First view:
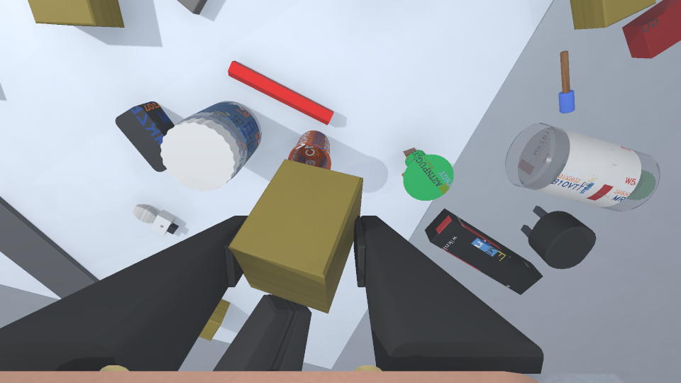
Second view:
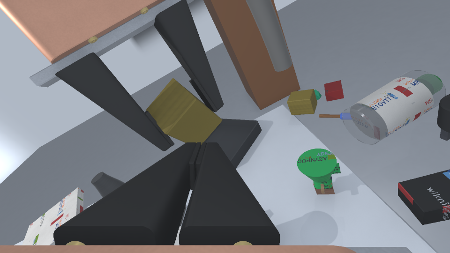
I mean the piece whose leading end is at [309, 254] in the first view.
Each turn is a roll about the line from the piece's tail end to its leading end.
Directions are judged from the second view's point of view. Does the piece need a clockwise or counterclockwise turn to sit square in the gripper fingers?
Clockwise
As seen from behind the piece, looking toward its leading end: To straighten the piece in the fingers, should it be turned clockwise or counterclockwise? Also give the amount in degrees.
18 degrees counterclockwise
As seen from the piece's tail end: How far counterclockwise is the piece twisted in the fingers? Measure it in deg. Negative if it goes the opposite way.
-18
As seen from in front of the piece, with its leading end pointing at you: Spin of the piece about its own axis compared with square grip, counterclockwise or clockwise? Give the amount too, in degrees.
18 degrees counterclockwise
